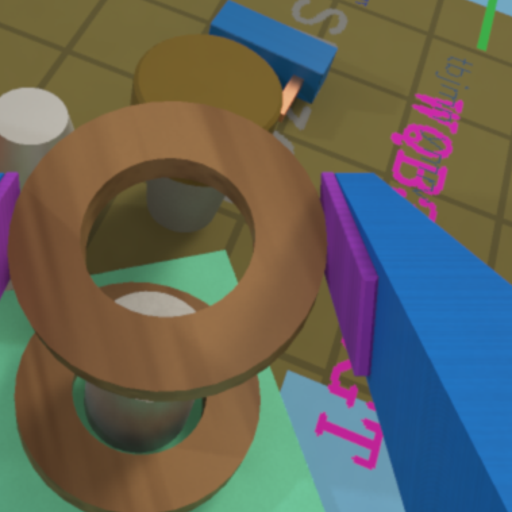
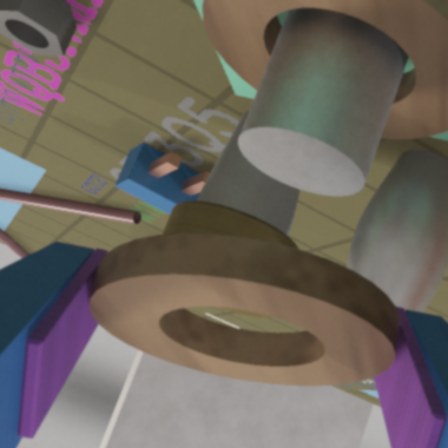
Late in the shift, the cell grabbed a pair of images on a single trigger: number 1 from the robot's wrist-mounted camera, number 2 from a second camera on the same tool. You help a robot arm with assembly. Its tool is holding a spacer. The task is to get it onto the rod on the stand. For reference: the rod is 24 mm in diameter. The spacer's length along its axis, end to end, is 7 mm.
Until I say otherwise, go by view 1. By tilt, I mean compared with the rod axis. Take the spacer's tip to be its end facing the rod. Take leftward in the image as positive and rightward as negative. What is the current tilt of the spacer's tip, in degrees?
-8°
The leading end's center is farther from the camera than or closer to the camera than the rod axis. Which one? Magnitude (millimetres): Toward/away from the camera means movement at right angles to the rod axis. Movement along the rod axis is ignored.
5 mm farther
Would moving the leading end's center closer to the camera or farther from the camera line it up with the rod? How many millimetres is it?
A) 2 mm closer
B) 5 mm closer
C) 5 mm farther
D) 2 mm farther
B
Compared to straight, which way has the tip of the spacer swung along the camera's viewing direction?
Away from the camera
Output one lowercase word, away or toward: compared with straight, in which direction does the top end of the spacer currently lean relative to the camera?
toward
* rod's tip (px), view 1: (151, 344)
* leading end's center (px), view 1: (169, 250)
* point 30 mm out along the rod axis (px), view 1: (170, 264)
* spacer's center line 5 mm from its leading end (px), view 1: (168, 238)
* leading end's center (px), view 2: (248, 302)
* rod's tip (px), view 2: (300, 163)
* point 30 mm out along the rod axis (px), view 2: (244, 318)
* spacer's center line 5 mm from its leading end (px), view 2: (243, 328)
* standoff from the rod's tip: 26 mm
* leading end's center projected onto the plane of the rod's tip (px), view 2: (296, 174)
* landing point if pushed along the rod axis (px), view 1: (153, 320)
